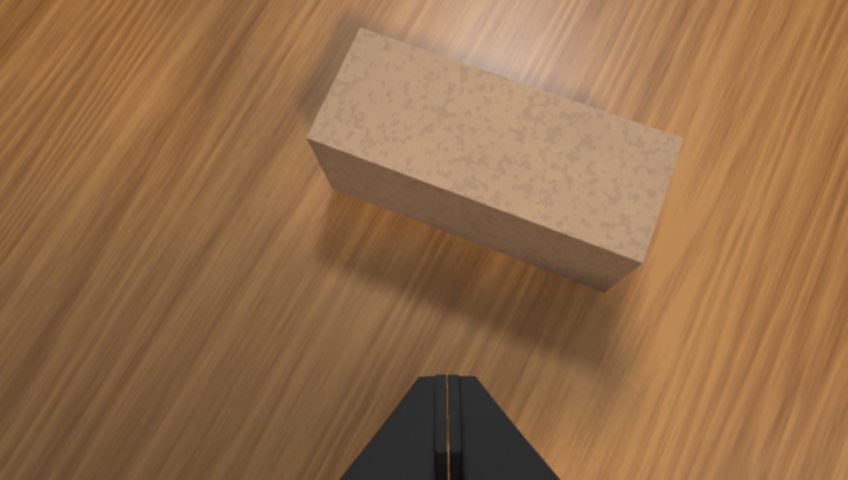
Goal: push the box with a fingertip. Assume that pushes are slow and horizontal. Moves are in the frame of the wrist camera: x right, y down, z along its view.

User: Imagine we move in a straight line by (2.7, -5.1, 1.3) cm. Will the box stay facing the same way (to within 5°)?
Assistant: No

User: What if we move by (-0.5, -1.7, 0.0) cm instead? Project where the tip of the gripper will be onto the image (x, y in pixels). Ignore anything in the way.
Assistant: (421, 305)

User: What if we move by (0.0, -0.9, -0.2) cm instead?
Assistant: (447, 348)

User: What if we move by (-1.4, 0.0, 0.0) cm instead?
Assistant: (373, 393)
